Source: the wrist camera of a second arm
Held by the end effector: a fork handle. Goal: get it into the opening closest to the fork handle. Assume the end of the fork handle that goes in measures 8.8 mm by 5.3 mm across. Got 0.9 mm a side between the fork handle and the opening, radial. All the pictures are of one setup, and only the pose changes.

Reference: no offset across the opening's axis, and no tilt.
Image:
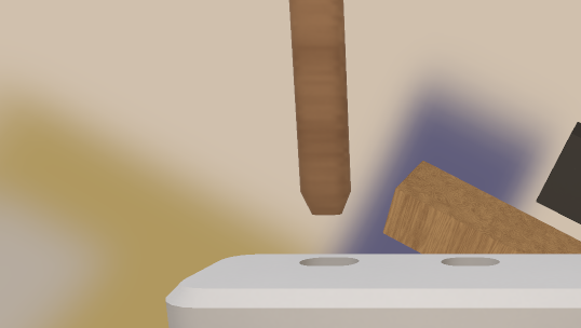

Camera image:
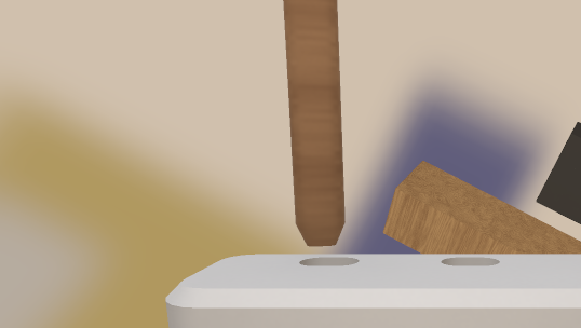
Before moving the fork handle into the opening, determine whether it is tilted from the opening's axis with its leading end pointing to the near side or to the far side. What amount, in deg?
0°
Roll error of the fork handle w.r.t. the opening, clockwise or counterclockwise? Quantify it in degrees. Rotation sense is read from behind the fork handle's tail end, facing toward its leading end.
16° counterclockwise
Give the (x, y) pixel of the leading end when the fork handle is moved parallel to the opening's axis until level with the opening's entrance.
(322, 259)
